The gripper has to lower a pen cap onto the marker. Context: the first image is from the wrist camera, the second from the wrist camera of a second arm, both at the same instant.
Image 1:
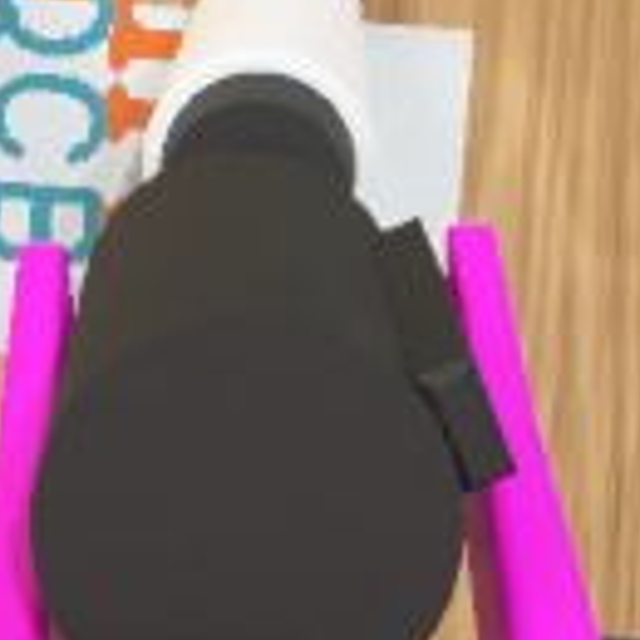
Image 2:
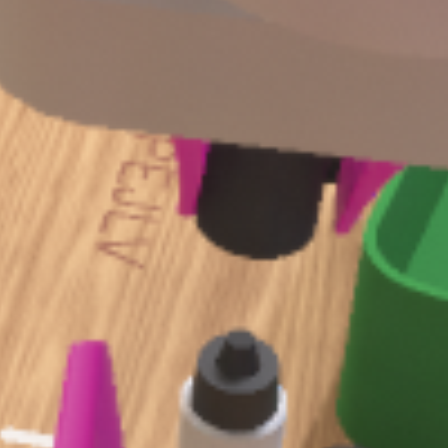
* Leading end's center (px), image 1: [241, 306]
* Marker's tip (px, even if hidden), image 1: [253, 209]
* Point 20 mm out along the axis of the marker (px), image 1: [242, 285]
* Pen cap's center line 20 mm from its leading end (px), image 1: [244, 412]
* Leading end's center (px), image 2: [255, 219]
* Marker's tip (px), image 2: [241, 337]
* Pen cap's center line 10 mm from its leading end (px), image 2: [263, 167]
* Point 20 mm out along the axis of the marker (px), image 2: [251, 242]
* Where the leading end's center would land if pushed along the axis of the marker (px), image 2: [241, 338]
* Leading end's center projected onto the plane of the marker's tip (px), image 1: [254, 209]
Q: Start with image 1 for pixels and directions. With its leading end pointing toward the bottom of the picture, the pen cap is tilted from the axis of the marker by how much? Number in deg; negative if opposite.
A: 0
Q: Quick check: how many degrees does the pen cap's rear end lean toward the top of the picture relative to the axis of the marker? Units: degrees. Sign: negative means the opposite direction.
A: 0
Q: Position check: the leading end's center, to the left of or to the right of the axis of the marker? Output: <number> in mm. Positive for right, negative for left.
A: 0.1
